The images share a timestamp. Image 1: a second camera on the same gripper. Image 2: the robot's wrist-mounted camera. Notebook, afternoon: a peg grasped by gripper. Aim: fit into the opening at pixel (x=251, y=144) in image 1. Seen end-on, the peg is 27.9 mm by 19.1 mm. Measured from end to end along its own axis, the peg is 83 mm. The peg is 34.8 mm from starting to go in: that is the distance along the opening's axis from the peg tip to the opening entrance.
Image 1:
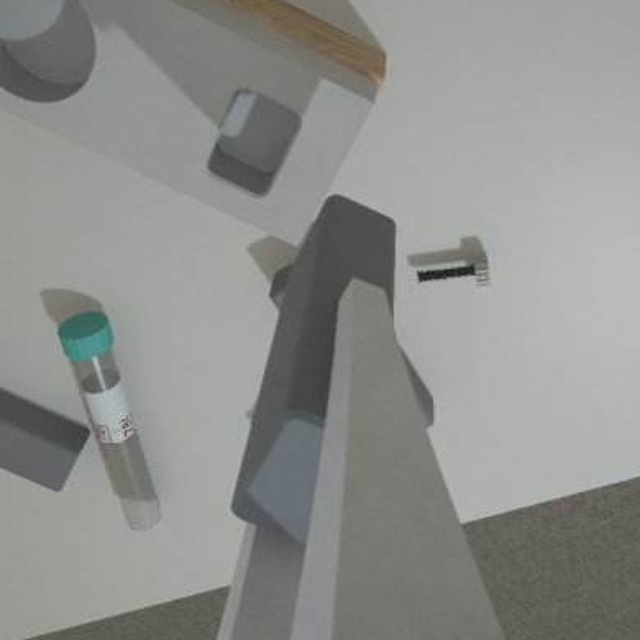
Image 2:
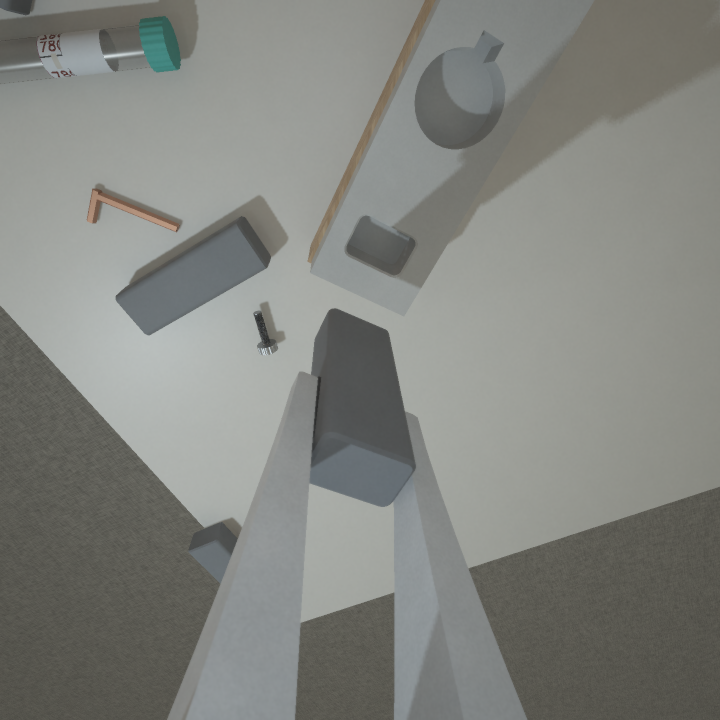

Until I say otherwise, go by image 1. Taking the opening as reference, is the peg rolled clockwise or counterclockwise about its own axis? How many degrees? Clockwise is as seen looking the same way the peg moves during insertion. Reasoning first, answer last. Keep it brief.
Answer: Across its leading end, its midline runs from [311, 235] to [371, 262]
Matched to the opening, that would run from [312, 234] to [371, 262]
So it's rolled about 1° counterclockwise
Answer: Counterclockwise, 1°

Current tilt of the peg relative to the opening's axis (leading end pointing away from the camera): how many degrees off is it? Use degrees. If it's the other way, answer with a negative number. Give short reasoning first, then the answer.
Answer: If it were straight, the peg would be seen about 29° from end-on
It's seen about 29° from end-on
Its rear end leans 29 - 29 = 0°
Answer: 0

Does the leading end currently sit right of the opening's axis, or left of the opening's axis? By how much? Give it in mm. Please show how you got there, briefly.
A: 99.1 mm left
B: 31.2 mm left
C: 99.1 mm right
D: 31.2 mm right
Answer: Leading end at [341, 248], opening at [251, 144]
Gap along the axis ≈ 34.8 mm
Pushed straight in, it lands at [350, 192]
Its miss has a component of 107.8 px right
Scale that way ≈ 3.46 px/mm
Offset = 107.8 / 3.46 = 31.2 mm
Answer: D

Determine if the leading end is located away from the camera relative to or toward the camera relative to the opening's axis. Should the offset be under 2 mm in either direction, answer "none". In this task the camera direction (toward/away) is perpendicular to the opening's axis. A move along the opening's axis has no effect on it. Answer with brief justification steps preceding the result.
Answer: Image 1: leading end at [341, 248], opening at [251, 144]
Image 2: leading end at [351, 336], opening at [381, 247]
Let g be the gap along the axis, d the offset away from image 1's camera, and s the offset to the right in image 1
s ≈ 31.2 mm
In image 1 it looks 13.8 mm out along the axis: 0.4 g + 0.9 d - 0.16 s = 13.8
In image 2 it looks 32.2 mm out along the axis: 0.29 g - 0.52 d + 0.8 s = 32.2
Solving: g = 34.7 mm, d = 5.4 mm
Answer: Away

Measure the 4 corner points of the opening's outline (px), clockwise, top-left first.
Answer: [239, 85], [303, 117], [263, 199], [202, 170]

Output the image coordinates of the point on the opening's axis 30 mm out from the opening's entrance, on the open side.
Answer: [231, 187]

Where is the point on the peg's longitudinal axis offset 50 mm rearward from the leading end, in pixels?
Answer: [324, 367]

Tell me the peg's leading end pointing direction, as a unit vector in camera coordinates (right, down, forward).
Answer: [0.10, -0.52, 0.85]

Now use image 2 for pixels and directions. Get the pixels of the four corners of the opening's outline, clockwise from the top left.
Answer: [363, 213], [418, 241], [397, 278], [343, 252]

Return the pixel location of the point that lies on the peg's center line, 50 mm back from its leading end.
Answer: [355, 404]

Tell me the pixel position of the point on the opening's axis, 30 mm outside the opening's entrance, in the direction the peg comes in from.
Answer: [386, 268]

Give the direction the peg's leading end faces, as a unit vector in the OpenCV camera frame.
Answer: [-0.02, -0.48, 0.88]

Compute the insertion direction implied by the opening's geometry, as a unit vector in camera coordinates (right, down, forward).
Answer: [-0.02, -0.48, 0.88]

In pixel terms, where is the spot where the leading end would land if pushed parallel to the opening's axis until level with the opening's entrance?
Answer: [350, 304]

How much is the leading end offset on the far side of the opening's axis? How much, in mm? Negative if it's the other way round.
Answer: 25.9

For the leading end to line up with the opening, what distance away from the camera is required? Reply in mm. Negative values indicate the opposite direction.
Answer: -25.9
